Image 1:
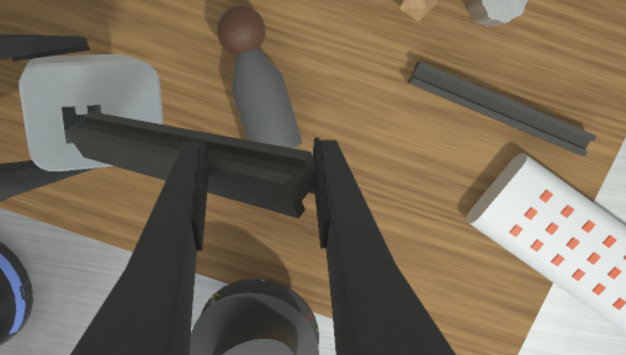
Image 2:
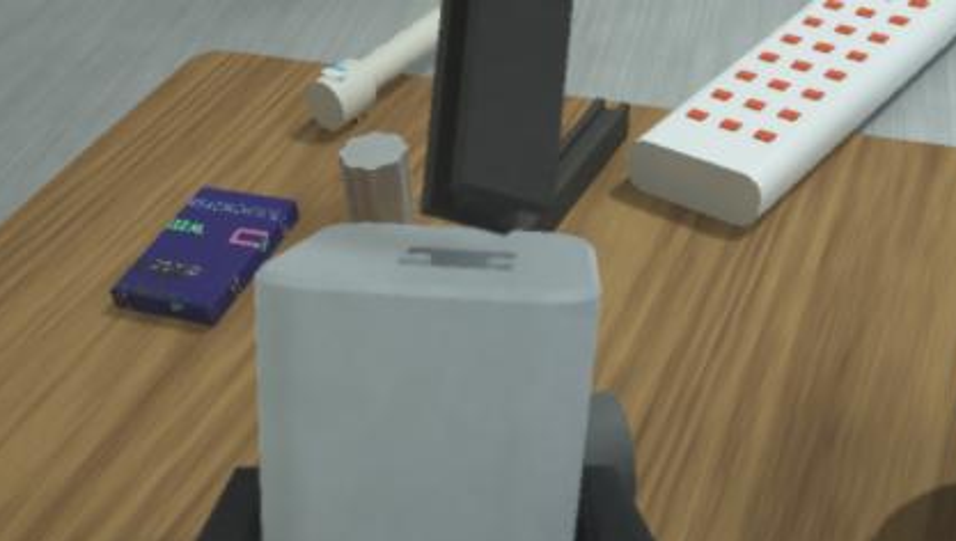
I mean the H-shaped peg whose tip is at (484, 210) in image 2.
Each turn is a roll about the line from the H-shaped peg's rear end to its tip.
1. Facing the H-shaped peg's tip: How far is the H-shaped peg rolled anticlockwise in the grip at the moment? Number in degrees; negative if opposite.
-29
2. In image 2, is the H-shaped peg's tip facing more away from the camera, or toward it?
Toward
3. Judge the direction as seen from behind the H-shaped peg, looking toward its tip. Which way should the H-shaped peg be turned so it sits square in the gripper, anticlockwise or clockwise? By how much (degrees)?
29° clockwise
